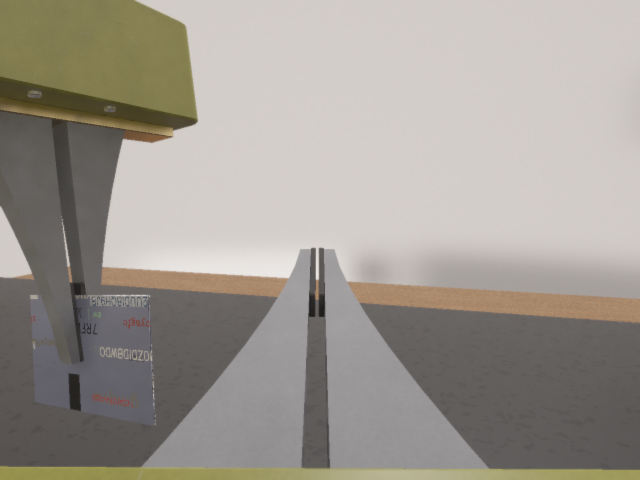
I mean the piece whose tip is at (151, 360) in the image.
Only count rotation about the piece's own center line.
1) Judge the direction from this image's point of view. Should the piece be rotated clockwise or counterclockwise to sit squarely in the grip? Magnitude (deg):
counterclockwise, 5°
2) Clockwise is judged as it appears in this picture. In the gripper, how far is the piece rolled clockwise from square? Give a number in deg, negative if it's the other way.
5
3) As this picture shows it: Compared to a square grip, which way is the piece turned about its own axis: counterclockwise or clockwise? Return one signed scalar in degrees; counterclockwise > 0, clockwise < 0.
-5
